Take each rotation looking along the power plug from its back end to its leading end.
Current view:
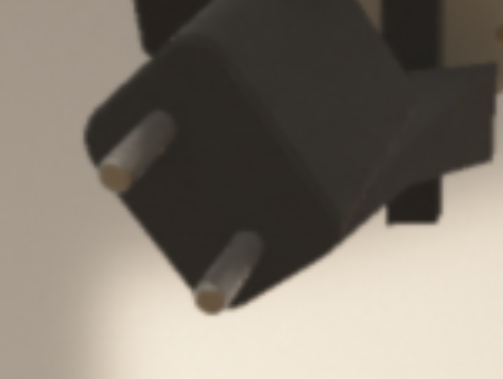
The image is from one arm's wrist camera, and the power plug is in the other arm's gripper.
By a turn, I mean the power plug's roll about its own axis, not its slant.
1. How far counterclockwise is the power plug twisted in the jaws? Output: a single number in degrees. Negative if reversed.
-31.0
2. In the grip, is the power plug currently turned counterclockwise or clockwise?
Clockwise
